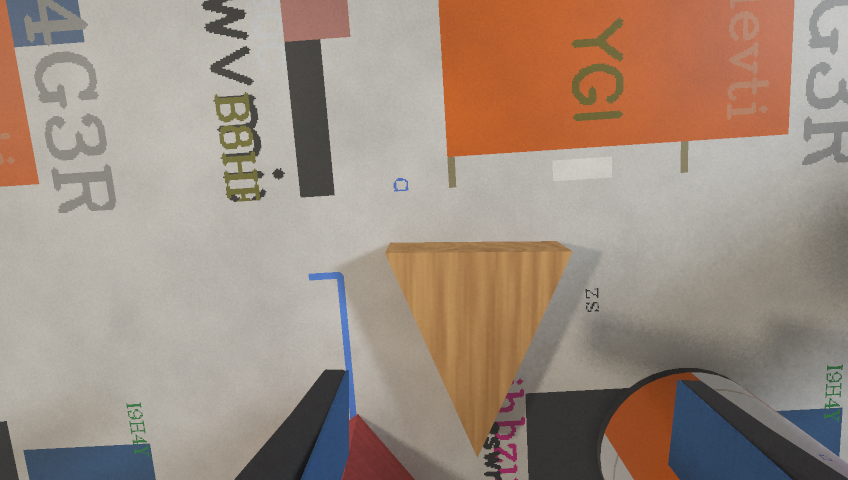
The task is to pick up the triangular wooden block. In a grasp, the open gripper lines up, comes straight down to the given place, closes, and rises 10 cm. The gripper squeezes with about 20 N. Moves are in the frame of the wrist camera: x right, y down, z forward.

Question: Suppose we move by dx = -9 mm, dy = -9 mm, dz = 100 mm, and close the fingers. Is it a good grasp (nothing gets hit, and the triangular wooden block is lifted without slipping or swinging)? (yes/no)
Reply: no
